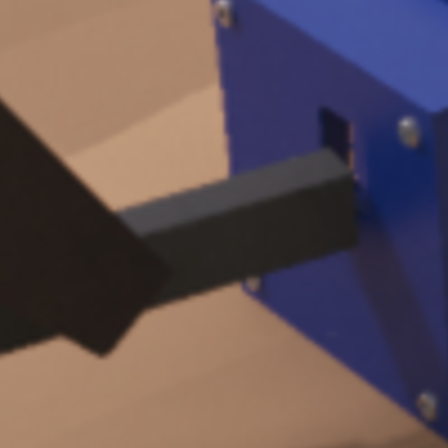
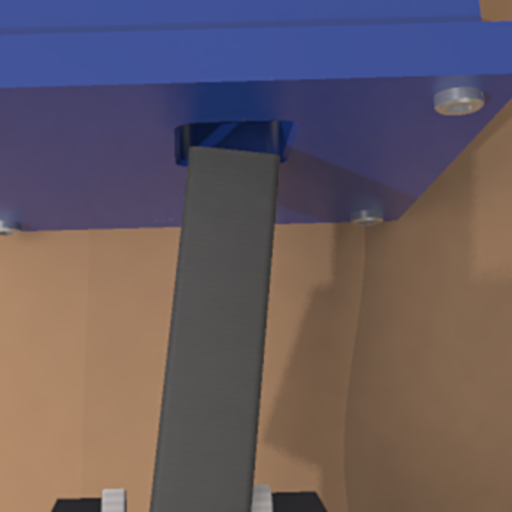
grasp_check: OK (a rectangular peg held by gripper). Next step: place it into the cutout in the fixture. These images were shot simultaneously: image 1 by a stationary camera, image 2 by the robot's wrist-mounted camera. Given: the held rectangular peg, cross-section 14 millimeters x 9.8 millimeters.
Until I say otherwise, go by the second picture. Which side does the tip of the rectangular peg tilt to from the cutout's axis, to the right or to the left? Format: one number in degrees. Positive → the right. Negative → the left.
+8
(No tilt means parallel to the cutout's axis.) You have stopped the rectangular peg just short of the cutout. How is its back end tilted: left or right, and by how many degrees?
Left, 8°
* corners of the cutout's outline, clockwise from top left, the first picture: (319, 104), (361, 133), (368, 220), (326, 191)
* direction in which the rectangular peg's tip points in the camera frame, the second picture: [0.11, -0.94, 0.32]
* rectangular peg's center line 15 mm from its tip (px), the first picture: (255, 223)
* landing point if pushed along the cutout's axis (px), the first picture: (347, 195)
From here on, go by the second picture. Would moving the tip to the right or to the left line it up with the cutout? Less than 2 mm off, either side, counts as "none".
none
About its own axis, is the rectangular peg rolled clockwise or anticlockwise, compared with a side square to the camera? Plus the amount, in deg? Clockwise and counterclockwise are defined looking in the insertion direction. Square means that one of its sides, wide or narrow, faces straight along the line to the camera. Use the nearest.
1° clockwise
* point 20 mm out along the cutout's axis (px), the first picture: (235, 205)
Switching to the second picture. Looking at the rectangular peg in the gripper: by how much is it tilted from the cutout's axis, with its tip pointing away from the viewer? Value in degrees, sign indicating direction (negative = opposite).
+1
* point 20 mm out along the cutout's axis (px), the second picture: (242, 332)
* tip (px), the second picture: (232, 168)
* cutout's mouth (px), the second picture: (233, 145)
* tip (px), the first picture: (342, 197)
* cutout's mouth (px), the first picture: (344, 162)
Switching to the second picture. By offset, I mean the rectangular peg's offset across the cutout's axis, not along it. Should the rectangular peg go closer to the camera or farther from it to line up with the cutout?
Closer
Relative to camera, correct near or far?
Near
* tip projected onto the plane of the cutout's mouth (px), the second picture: (232, 160)
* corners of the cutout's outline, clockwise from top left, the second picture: (179, 124), (296, 121), (281, 163), (179, 166)
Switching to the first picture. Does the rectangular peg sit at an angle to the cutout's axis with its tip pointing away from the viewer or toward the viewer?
toward
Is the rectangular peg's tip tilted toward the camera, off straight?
Yes.
